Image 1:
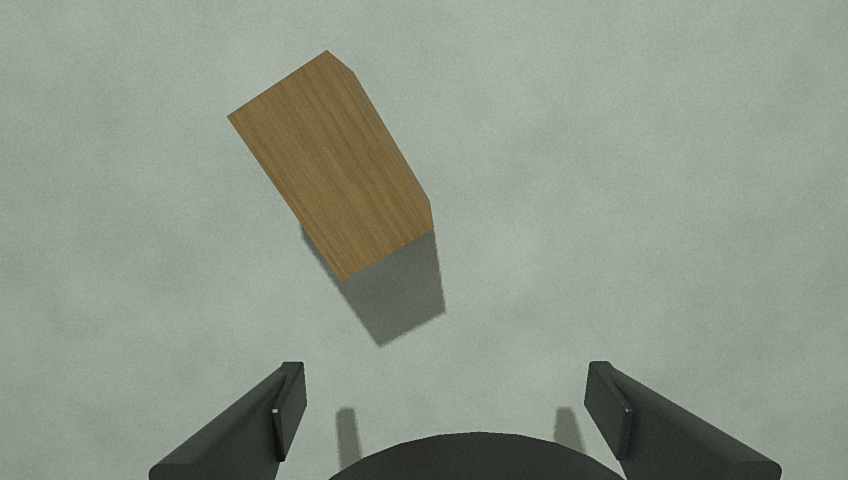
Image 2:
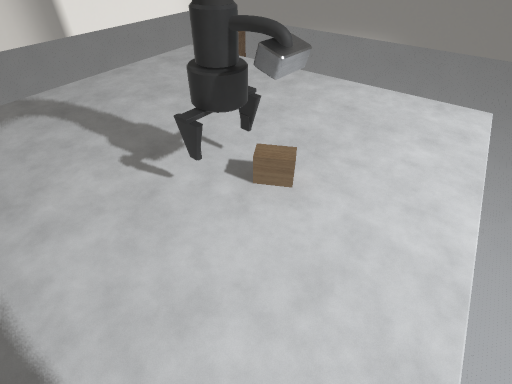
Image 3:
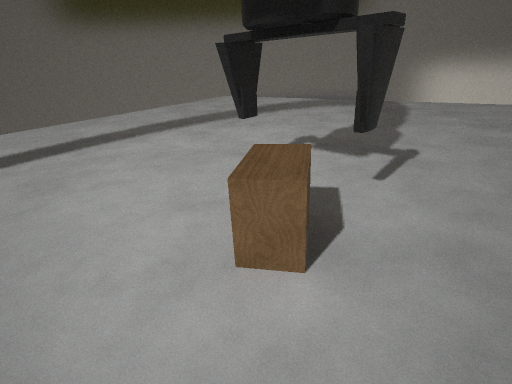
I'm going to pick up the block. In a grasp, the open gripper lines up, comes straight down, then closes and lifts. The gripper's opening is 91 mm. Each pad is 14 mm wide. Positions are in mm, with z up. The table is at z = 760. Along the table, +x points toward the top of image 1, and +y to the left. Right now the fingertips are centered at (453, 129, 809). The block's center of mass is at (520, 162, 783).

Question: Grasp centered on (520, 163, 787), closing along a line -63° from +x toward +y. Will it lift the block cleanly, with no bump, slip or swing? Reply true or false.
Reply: true
